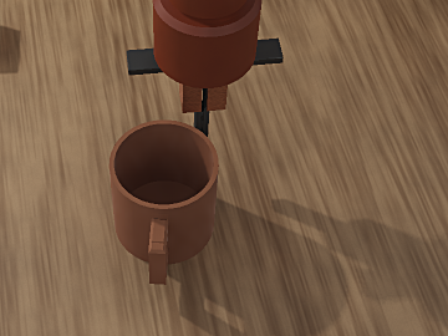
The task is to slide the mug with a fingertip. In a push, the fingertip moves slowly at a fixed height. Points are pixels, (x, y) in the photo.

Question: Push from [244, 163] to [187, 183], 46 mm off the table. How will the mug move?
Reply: It slides along with almost no turn.
